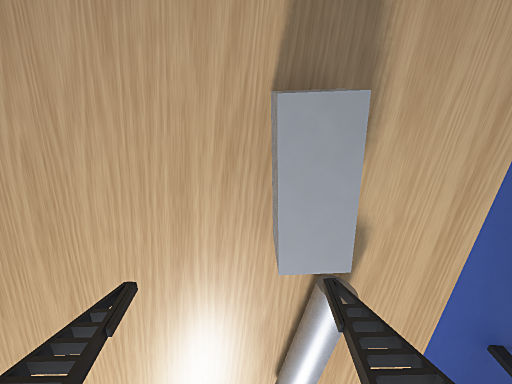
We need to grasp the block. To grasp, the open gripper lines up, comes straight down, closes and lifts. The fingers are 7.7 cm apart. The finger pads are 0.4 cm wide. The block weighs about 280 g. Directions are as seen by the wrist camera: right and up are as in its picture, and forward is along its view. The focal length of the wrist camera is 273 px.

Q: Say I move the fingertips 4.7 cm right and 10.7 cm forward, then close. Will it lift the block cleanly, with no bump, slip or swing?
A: Yes

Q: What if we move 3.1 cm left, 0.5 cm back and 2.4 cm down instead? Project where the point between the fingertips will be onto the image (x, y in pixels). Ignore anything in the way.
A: (151, 348)

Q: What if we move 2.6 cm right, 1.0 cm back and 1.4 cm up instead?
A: (297, 256)
